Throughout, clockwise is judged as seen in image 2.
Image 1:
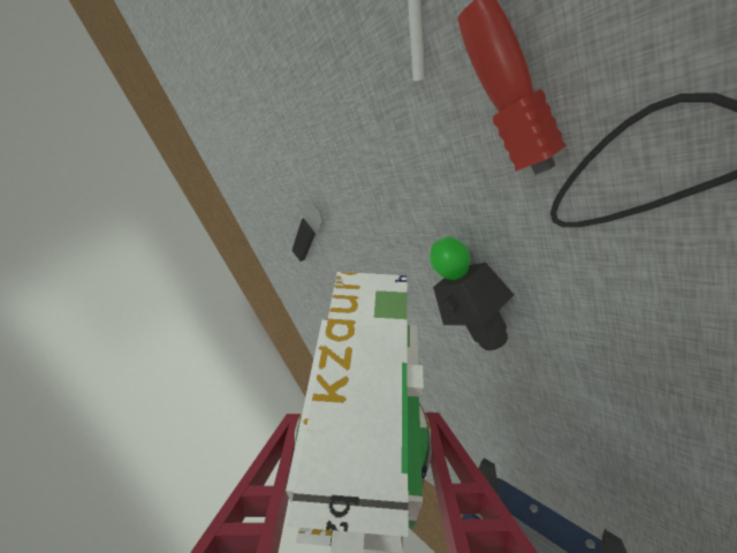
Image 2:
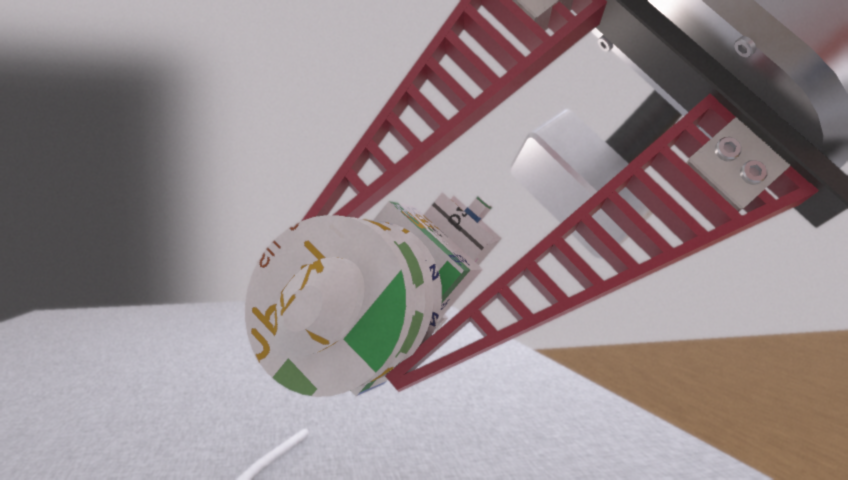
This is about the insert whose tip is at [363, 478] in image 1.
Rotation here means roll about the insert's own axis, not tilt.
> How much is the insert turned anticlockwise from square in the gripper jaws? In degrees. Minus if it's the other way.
+5

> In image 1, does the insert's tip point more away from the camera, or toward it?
away

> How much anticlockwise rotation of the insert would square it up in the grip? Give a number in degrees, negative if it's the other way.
-5
